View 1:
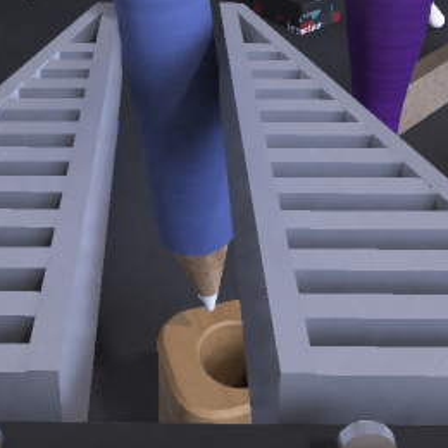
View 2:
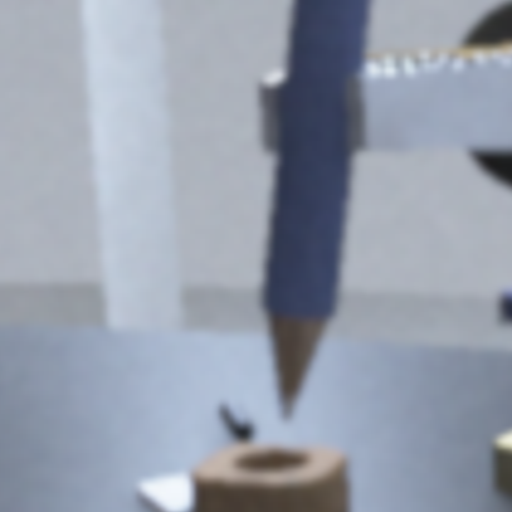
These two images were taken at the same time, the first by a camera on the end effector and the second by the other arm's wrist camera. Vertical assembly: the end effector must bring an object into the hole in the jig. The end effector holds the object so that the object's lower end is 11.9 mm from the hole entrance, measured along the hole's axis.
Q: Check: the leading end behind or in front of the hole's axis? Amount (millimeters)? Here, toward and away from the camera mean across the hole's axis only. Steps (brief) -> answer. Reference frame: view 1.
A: View 1: leading end at (210, 307), hole at (238, 352)
View 2: leading end at (285, 421), hole at (271, 460)
Let g be the gap along the axis, d the offset away from view 1's camera, and s the offset to the right in view 1
s ≈ -7.2 mm
In view 1 it looks 9.4 mm out along the axis: 0.68 g + 0.73 d + 0.02 s = 9.4
In view 2 it looks 9.5 mm out along the axis: 0.96 g - 0.21 d + 0.19 s = 9.5
Solving: g = 11.8 mm, d = 2.1 mm
=> behind, 2.1 mm
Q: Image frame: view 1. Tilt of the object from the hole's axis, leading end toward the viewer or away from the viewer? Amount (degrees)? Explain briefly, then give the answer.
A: Leading end at (210, 307)
50 mm back along its center line: (185, 150)
If it were straight, that would be at (213, 135)
The difference has a component of 14.5 px toward the viewer
At about 2.56 px/mm, that's 14.5 / 2.56 = 5.7 mm
Its rear end leans asin(5.7 / 50) = 7° that way, so its leading end points away from the viewer
=> away, 7°
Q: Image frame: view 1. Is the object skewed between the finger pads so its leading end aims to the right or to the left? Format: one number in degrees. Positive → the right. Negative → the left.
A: 8
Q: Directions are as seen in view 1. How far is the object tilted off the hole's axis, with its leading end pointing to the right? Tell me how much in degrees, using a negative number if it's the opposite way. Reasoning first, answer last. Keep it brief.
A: Leading end at (210, 307)
50 mm back along its center line: (185, 150)
If it were straight, that would be at (213, 135)
The difference has a component of 26.5 px to the left
At about 4.48 px/mm, that's 26.5 / 4.48 = 5.9 mm
Its rear end leans asin(5.9 / 50) = 7° that way, so its leading end points to the right
=> 7
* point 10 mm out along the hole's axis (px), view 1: (239, 321)
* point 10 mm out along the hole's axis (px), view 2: (269, 423)
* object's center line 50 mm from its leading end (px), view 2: (307, 223)
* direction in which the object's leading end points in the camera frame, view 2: [-0.10, 0.95, 0.30]
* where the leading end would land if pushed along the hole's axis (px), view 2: (288, 467)
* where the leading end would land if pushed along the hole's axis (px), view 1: (209, 344)
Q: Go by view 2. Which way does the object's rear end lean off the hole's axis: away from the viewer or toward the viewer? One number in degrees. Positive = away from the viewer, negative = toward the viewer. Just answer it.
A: 0
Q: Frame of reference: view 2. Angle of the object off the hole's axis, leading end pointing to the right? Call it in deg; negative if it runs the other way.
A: -9
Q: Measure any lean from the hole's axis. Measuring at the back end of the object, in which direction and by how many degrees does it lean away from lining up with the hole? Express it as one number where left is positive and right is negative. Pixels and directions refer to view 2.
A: -9°
